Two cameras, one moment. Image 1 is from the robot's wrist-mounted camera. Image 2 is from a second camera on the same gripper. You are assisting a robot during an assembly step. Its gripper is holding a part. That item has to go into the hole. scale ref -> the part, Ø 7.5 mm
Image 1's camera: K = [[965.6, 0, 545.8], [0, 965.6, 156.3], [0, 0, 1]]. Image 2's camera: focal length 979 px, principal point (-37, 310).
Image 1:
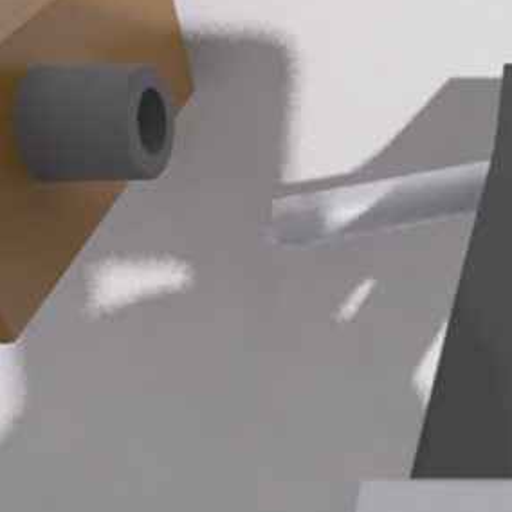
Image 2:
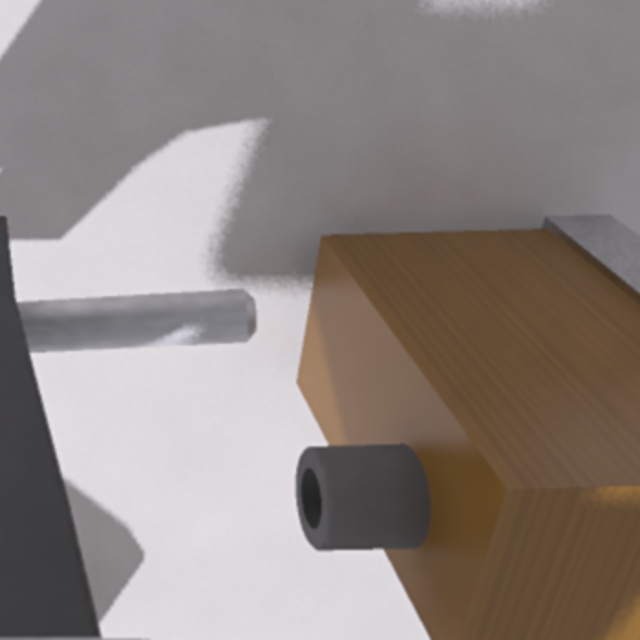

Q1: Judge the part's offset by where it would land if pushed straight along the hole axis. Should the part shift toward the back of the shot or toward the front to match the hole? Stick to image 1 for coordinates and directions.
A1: Toward the front
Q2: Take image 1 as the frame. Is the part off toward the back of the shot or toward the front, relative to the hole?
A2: Toward the back
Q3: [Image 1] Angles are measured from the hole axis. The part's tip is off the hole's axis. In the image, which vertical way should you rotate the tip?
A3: Up
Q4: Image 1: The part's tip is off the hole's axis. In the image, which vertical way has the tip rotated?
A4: Down
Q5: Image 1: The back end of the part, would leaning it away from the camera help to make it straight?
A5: No
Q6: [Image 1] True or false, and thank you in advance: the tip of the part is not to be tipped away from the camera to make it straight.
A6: False
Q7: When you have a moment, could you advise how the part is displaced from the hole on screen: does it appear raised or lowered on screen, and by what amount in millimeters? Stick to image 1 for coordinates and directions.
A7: Lowered, 14.3 mm
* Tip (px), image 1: (270, 226)
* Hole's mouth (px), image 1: (152, 121)
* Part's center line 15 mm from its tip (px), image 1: (373, 207)
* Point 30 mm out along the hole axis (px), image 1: (396, 115)
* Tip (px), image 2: (254, 315)
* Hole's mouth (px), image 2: (311, 498)
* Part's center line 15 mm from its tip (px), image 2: (143, 321)
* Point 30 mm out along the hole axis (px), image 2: (94, 503)
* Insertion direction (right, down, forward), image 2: [1.00, -0.03, -0.01]
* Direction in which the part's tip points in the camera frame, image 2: [0.98, -0.06, -0.17]
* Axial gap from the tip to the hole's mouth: 7.7 mm
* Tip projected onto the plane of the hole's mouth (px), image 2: (311, 313)
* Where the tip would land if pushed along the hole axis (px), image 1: (217, 227)
